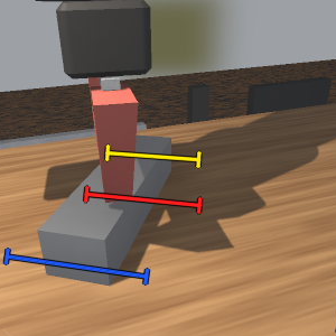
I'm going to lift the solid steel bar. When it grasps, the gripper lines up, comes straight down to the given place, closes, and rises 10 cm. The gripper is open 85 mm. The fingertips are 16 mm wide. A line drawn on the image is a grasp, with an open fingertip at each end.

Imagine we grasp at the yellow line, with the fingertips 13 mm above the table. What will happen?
It swings in the fingers, since they grip too far from its center of mass.
